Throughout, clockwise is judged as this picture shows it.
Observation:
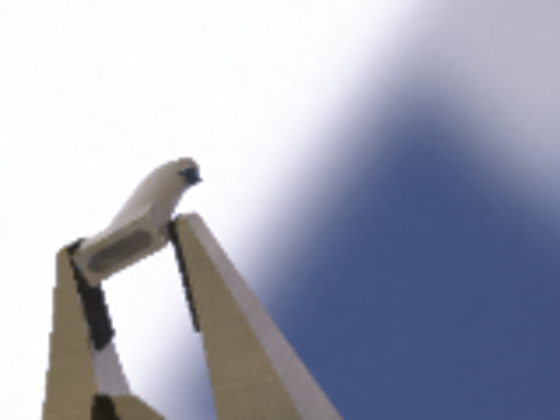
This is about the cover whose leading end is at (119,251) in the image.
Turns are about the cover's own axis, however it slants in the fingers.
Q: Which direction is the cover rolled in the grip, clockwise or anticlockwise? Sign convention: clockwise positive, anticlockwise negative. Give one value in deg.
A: -15
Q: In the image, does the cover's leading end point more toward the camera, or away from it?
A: Toward
